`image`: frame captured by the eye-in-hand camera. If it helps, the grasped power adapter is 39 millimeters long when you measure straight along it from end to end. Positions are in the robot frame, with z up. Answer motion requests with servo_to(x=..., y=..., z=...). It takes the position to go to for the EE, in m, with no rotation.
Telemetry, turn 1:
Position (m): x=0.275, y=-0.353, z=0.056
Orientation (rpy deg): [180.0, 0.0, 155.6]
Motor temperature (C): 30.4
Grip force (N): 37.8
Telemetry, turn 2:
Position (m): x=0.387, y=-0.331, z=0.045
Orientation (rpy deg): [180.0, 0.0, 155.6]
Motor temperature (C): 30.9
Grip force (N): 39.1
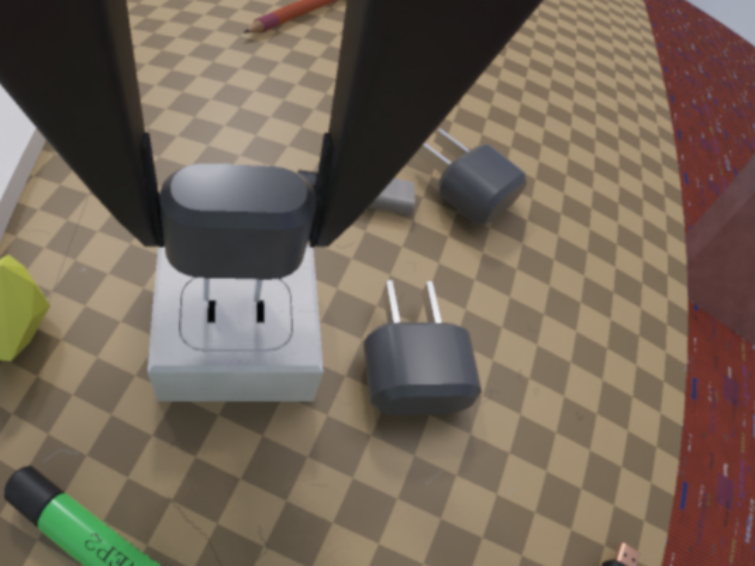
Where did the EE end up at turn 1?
x=0.275, y=-0.353, z=0.056
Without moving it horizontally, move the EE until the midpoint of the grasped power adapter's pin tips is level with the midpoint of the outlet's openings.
servo_to(x=0.387, y=-0.331, z=0.041)
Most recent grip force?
39.1 N
